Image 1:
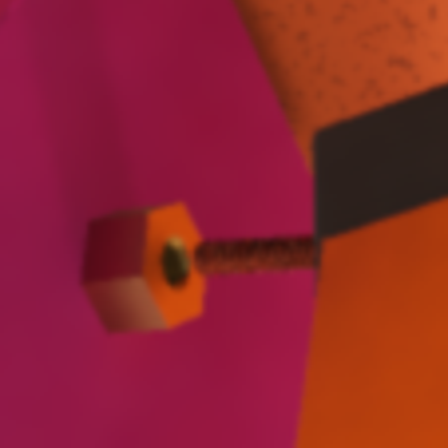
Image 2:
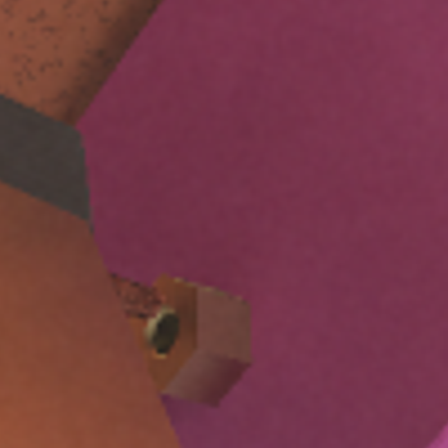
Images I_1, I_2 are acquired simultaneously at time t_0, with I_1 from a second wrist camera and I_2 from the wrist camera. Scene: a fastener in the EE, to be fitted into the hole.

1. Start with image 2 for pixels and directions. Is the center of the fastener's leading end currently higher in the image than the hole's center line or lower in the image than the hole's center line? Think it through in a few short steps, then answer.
Tip at x=152, y=304, hole at x=161, y=332
Gap along the axis ≈ 1.1 mm
Pushed straight in, it lands at x=161, y=307
Its miss has a component of 24.2 px up in the image
Scale that way ≈ 11.42 px/mm
Offset = 24.2 / 11.42 = 2.1 mm
Answer: Higher
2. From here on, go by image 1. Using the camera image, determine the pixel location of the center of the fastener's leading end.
x=200, y=258
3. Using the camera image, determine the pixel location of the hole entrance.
x=175, y=264
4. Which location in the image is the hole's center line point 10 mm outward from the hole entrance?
x=281, y=252
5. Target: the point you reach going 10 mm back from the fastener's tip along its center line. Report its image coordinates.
x=306, y=251
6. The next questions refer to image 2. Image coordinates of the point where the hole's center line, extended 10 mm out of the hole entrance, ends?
x=69, y=306
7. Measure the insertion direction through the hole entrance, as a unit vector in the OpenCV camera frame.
[0.84, 0.25, 0.48]
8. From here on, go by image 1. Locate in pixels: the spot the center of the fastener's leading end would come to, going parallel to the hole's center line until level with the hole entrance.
x=189, y=259
